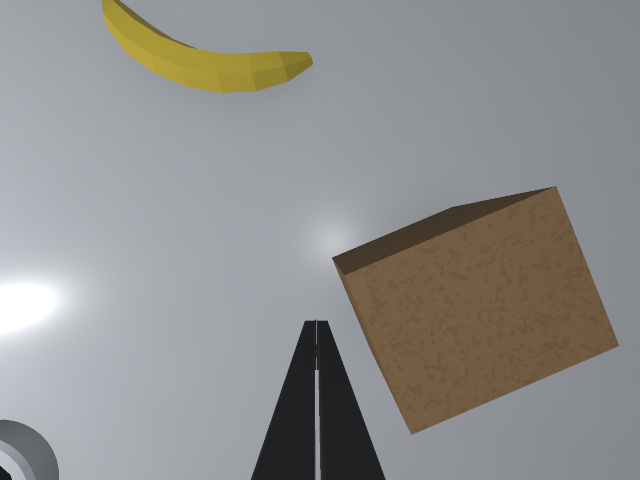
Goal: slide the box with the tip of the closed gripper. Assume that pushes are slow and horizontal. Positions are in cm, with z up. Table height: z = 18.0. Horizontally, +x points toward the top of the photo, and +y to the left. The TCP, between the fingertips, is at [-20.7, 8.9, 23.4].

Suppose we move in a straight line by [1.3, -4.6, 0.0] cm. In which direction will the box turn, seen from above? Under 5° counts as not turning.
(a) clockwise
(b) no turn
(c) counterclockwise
b
